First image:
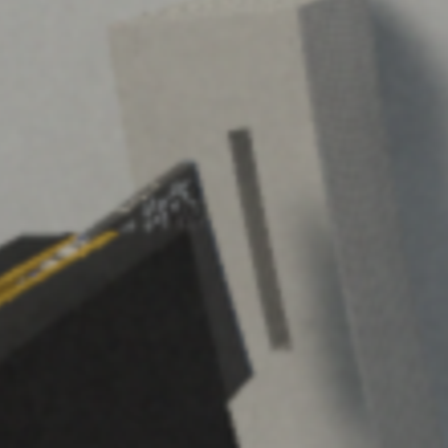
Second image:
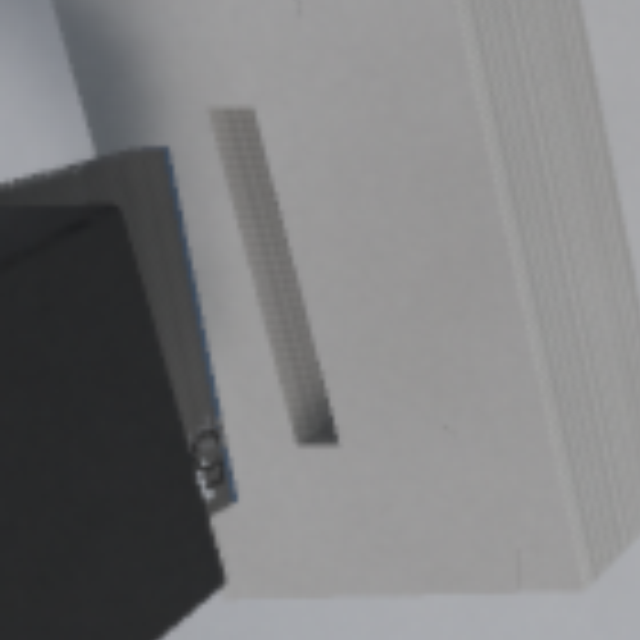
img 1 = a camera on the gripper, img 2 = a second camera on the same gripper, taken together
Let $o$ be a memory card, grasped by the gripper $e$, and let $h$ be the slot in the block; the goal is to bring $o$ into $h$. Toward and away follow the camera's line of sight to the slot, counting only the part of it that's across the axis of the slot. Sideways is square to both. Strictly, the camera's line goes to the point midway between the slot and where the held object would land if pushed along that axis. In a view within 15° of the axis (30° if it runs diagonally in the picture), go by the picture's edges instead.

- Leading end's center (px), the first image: [217, 270]
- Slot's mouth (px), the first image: [259, 242]
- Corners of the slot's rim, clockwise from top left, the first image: [227, 130], [249, 128], [293, 351], [271, 351]
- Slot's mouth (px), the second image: [275, 281]
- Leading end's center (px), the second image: [190, 327]
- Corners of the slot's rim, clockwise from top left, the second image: [207, 108], [253, 107], [340, 445], [296, 446]
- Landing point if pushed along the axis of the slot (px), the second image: [275, 281]
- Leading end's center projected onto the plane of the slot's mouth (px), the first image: [259, 243]
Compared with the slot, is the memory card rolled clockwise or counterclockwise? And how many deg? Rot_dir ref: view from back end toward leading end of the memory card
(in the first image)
0 deg
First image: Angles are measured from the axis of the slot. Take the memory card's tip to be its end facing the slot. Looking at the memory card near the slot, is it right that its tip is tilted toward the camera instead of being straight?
Yes
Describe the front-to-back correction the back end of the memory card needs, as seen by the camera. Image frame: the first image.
Leaning toward the camera
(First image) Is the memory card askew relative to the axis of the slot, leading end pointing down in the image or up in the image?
Up
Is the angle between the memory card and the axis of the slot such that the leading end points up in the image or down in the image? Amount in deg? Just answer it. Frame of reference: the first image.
Up, 5 deg
